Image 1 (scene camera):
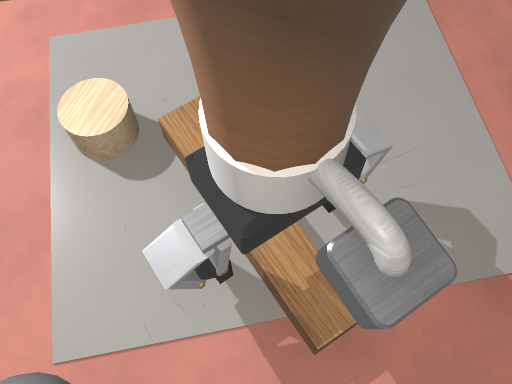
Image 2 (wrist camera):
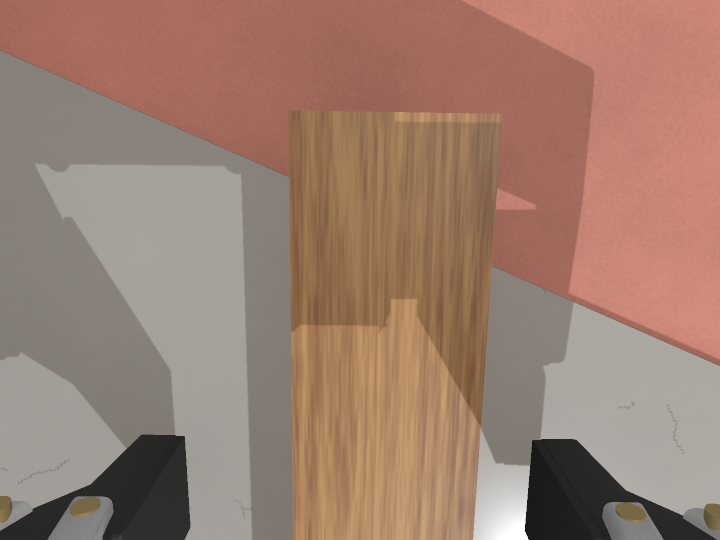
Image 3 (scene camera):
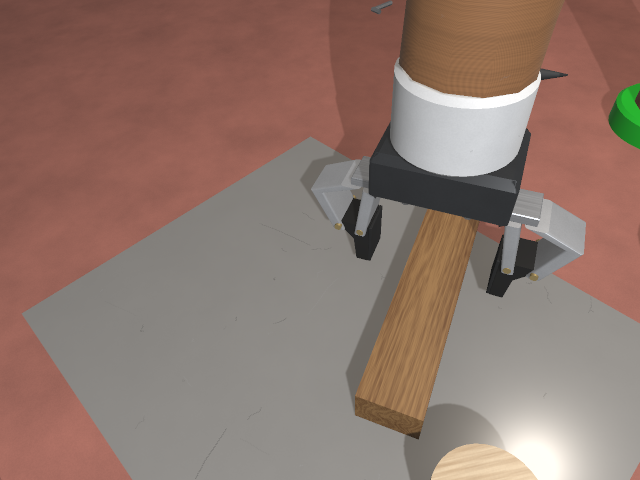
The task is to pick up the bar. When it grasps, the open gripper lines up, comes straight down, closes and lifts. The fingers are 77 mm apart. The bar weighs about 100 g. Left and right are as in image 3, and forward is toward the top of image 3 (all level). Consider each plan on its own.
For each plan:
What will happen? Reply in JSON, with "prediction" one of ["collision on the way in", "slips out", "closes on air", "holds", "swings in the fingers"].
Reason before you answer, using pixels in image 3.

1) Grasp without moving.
Open fingertips: [375, 249] and [488, 279]
Their height above the table: 10 mm
Way in: clear.
The fingers overlap it by 14 mm from their tips.
Width at the pads: 36 mm
Once gripped, the pads press on it head-on.
Weight: about 100 g
Center of mass: [432, 282], 16 mm horizontally from the middle of where it's gripped
The pads can hold that.
Answer: {"prediction": "holds"}

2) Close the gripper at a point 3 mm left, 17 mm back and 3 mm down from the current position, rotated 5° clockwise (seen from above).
Open fingertips: [374, 267] and [488, 307]
Their height above the table: 7 mm
Way in: clear.
The fingers overlap it by 17 mm from their tips.
Width at the pads: 37 mm
Once gripped, the pads press on it head-on.
Weight: about 100 g
Center of mass: [432, 282], 1 mm horizontally from the middle of where it's gripped
The pads can hold that.
Answer: {"prediction": "holds"}

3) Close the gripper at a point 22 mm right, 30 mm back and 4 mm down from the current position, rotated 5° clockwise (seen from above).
Open fingertips: [413, 281] and [534, 324]
Their height above the table: 6 mm
Way in: a finger hits the bar at [420, 251].
Answer: {"prediction": "collision on the way in"}
